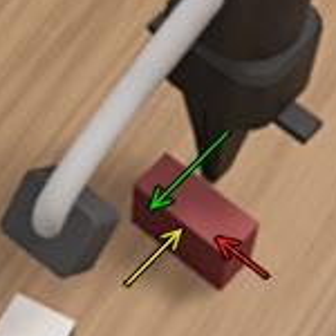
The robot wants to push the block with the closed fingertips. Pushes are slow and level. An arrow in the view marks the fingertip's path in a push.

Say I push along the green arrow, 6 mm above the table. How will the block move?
It slides, and turns counterclockwise by about 35° (seen from above).
